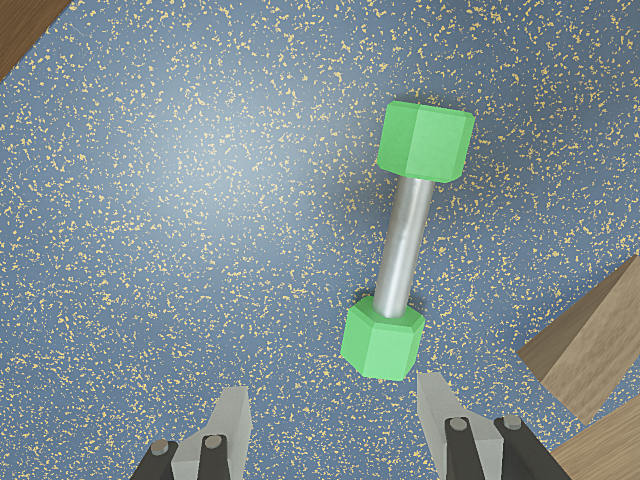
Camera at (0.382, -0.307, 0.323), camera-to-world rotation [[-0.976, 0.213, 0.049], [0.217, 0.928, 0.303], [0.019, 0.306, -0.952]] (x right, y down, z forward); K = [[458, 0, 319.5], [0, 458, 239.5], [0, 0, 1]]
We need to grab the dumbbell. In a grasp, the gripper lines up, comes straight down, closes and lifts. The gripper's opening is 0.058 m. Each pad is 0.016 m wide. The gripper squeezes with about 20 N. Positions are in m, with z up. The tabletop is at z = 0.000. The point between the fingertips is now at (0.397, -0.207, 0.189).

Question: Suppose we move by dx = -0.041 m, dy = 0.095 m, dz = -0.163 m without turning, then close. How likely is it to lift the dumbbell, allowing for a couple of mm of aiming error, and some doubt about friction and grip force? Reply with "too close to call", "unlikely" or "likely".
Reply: unlikely
